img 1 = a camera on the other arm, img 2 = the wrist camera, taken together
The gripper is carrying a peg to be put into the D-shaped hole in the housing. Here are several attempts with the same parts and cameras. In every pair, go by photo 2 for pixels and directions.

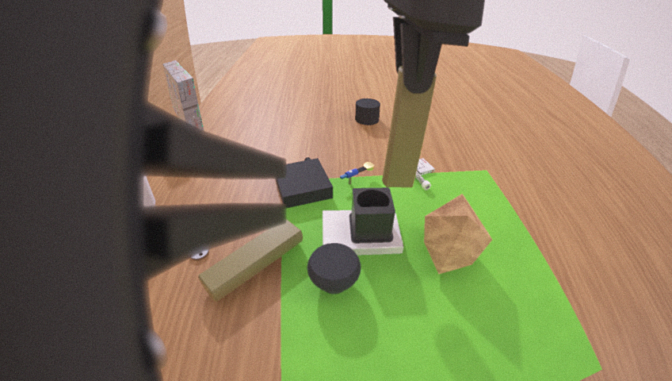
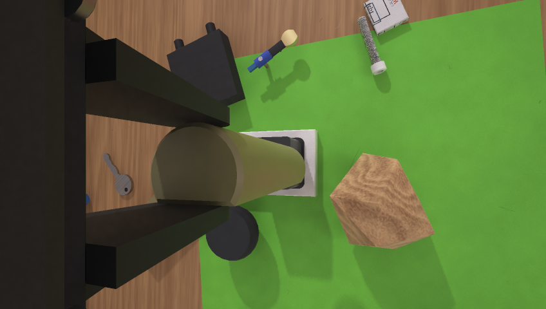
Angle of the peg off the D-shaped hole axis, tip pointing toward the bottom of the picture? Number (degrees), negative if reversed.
0
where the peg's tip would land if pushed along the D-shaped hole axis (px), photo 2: (292, 168)
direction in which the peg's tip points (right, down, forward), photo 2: [0.27, 0.00, 0.96]
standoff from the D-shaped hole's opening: 20.4 mm

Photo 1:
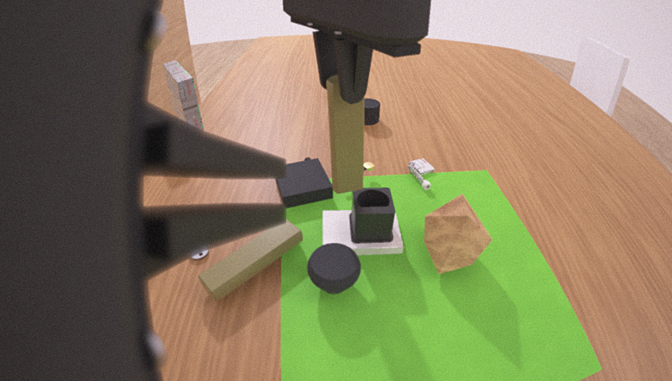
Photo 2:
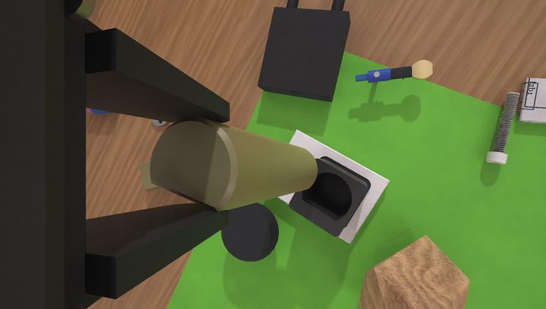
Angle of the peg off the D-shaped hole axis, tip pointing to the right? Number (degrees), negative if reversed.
2
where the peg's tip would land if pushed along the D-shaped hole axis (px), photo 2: (298, 169)
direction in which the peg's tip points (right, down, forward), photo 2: [0.35, 0.02, 0.94]
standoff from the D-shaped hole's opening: 9.5 mm

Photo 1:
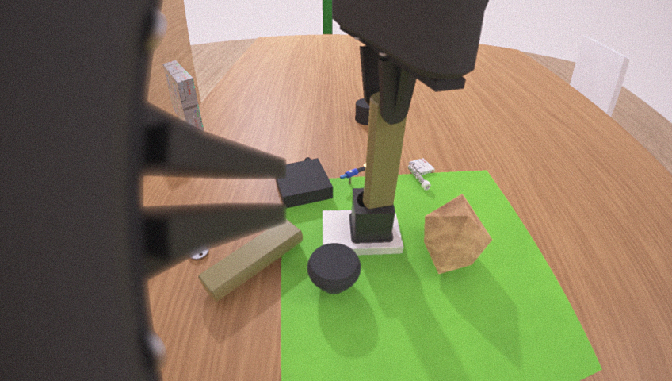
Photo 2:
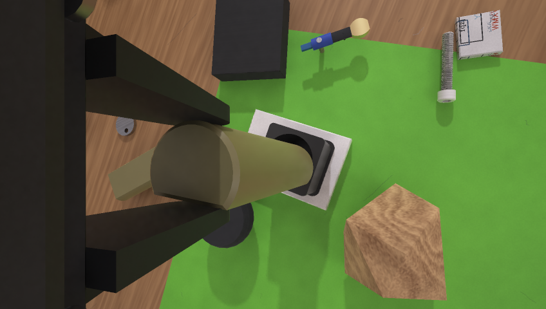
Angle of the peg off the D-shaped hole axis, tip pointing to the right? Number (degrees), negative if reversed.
1
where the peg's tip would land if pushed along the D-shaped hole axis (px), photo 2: (291, 167)
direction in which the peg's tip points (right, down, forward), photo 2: [0.32, 0.00, 0.95]
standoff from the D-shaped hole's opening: 1.5 mm

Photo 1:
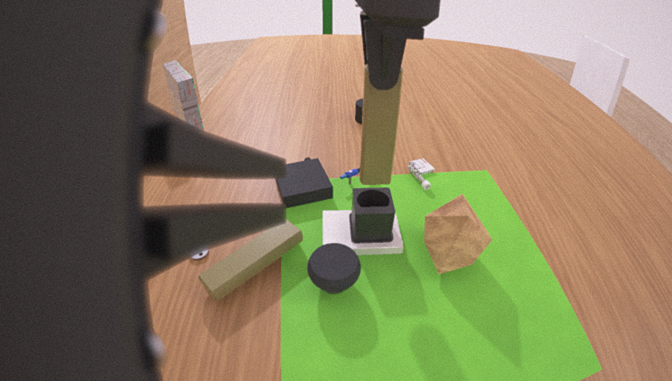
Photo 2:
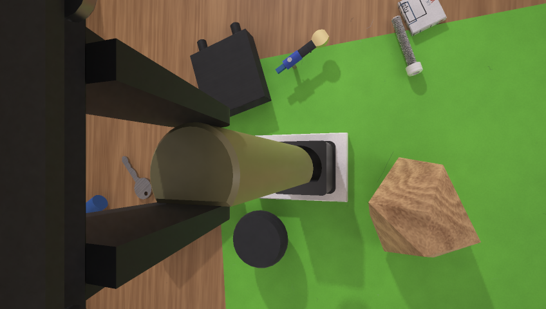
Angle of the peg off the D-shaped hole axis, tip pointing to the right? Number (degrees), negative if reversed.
0
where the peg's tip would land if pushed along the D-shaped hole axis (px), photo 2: (299, 167)
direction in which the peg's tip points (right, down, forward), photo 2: [0.32, 0.00, 0.95]
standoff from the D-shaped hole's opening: 20.9 mm
